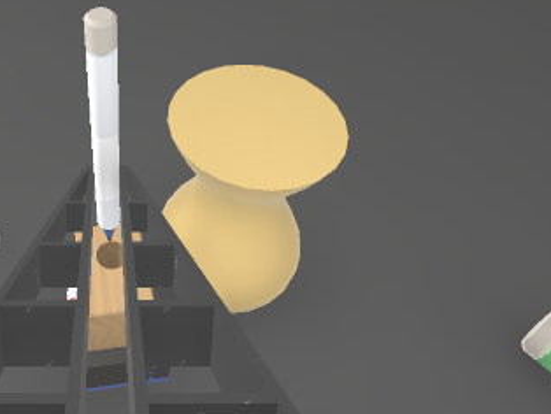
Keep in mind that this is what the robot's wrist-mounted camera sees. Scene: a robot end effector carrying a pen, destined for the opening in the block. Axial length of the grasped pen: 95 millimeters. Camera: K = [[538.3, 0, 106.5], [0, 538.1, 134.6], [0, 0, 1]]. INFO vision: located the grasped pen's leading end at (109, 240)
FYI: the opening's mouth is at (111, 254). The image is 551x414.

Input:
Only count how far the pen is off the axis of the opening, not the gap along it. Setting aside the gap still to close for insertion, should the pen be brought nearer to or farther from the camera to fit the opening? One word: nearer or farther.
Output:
nearer
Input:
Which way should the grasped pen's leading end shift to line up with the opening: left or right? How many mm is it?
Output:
Right, 0.7 mm
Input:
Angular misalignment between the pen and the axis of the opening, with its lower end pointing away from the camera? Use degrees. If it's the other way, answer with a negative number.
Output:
0
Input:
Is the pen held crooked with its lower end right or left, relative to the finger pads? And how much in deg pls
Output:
Right, 1°
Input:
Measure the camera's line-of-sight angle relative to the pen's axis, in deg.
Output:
32°
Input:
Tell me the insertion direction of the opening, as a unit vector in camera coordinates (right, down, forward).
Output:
[0.03, 0.69, 0.73]
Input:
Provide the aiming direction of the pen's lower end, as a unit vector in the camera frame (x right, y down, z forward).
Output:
[0.03, 0.68, 0.73]
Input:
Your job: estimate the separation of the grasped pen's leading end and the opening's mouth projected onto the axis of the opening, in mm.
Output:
4.7 mm
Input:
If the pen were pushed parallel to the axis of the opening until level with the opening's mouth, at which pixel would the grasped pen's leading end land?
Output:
(109, 247)
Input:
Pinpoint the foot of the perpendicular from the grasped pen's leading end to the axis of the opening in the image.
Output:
(111, 247)
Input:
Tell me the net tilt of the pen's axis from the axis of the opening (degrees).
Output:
0°
